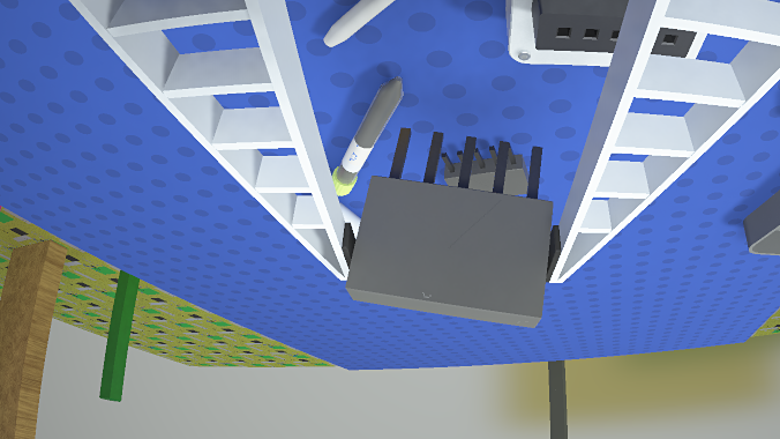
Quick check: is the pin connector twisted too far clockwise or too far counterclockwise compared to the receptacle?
clockwise

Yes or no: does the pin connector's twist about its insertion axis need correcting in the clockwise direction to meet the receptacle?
No

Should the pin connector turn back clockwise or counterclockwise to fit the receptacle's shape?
counterclockwise

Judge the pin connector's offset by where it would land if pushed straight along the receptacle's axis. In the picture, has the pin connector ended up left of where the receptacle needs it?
Yes

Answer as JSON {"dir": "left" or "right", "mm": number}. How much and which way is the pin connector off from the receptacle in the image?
{"dir": "left", "mm": 41}

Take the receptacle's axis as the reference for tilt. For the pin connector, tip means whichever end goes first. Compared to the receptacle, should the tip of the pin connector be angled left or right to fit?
Left.

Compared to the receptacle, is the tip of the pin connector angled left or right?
Right.

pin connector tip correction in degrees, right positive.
-9
